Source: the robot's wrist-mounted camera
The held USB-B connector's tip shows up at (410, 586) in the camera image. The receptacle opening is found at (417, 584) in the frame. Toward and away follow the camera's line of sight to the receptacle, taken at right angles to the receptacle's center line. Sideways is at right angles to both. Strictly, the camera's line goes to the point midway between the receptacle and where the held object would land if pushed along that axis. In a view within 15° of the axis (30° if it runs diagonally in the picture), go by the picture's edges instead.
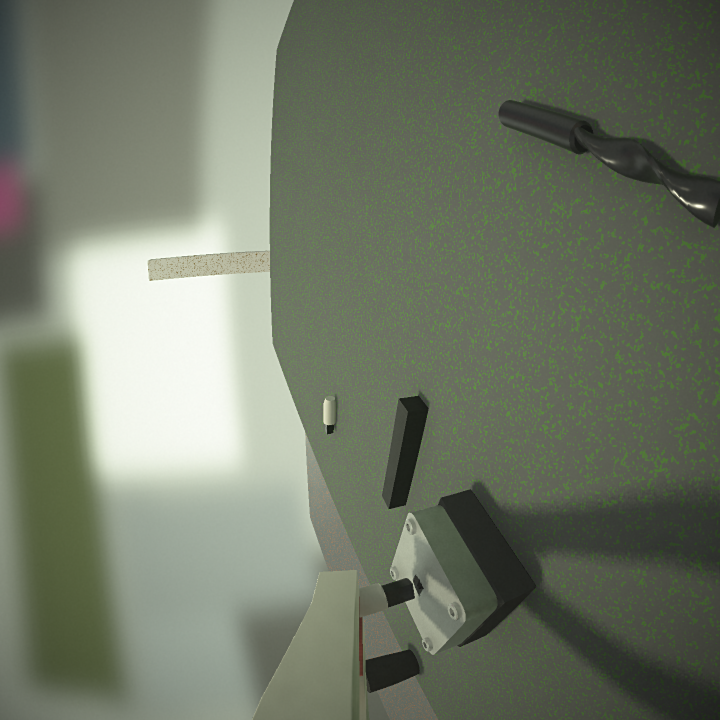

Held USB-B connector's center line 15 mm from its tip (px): (376, 598)
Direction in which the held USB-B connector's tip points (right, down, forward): [0.95, -0.17, 0.27]
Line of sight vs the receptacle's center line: 70°
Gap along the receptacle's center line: 0.32 cm
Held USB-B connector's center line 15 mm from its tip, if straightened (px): (376, 596)
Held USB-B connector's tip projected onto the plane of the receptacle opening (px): (417, 584)
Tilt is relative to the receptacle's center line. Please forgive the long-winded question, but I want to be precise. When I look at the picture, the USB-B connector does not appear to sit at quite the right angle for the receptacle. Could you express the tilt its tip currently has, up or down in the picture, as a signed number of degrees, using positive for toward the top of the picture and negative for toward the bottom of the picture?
+2°
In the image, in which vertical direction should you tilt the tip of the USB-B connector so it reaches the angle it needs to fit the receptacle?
Down
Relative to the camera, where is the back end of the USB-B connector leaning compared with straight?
Away from the camera
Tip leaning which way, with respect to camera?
Toward the camera.
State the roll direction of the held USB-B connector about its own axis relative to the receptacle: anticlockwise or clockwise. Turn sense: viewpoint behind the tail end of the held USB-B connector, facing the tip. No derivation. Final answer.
Anticlockwise
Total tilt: 5°
